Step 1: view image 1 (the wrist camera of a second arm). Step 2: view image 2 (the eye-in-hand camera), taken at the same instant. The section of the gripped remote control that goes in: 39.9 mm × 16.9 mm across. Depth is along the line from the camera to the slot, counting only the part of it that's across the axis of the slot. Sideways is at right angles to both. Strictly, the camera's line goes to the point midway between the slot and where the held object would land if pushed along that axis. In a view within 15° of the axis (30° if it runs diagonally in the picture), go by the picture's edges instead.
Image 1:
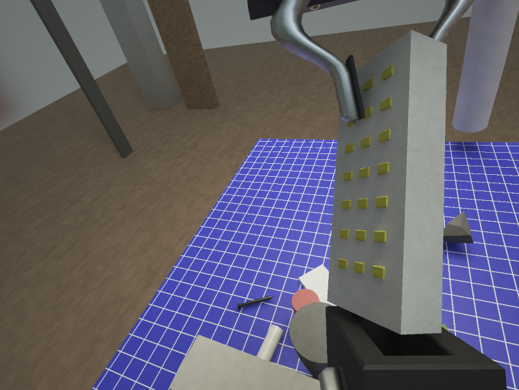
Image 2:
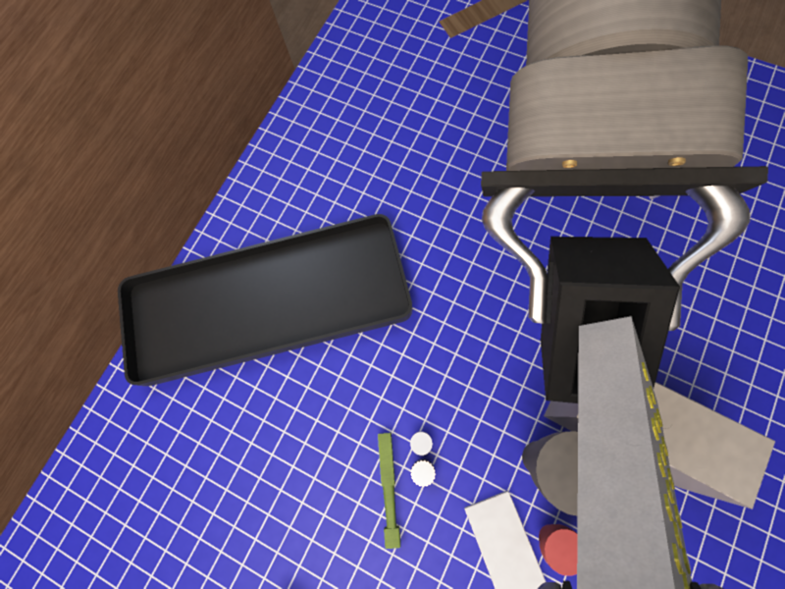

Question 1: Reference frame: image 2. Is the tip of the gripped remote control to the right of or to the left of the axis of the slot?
Right
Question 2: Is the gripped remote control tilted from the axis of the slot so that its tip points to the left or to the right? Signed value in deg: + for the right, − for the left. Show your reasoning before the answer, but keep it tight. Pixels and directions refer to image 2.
Tip at (619, 365)
50 mm back along its center line: (631, 482)
If it were straight, that would be at (656, 479)
The difference has a component of 25.4 px to the left
At about 4.07 px/mm, that's 25.4 / 4.07 = 6.2 mm
Its rear end leans asin(6.2 / 50) = 7° that way, so its tip points to the right
Answer: 7
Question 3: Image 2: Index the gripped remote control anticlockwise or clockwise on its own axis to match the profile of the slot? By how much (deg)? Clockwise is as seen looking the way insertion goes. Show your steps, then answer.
Across its tip, its midline runs from (594, 368) to (645, 361)
Matched to the slot, that would run from (593, 361) to (645, 369)
So it's rolled about 22° anticlockwise
Answer: Clockwise, 22°
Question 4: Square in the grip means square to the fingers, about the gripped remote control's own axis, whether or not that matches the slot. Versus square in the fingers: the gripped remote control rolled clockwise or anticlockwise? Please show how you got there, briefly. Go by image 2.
Across its tip, its midline runs from (594, 368) to (645, 361)
Square in the fingers, that would run from (593, 361) to (645, 369)
So it's rolled about 24° anticlockwise
Answer: Anticlockwise
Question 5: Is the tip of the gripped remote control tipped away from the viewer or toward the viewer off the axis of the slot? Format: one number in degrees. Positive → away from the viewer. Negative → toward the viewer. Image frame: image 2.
-1
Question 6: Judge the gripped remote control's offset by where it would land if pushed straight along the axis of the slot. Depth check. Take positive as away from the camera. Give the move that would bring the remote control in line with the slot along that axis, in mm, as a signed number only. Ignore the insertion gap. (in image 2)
-4.0
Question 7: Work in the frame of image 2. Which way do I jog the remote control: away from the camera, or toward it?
toward
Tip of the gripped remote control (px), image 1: (376, 315)
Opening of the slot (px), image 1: (389, 326)
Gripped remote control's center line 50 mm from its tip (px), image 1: (381, 183)
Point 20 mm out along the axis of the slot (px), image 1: (387, 271)
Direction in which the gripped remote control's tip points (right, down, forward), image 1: [-0.09, 0.99, -0.12]
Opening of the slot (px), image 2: (607, 352)
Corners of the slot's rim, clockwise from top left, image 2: (586, 301), (648, 304), (626, 400), (572, 394)
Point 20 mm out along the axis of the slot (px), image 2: (618, 388)
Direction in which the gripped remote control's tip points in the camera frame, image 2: [0.33, -0.52, 0.79]
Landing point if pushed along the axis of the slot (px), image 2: (617, 359)
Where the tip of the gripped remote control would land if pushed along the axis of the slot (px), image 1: (376, 324)
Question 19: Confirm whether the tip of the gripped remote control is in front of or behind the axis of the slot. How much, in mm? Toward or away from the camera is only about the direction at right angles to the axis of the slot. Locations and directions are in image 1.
Behind, 1.4 mm
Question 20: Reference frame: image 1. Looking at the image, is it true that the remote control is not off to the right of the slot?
Yes
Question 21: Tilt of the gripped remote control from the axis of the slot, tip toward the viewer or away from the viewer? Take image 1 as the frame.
Toward
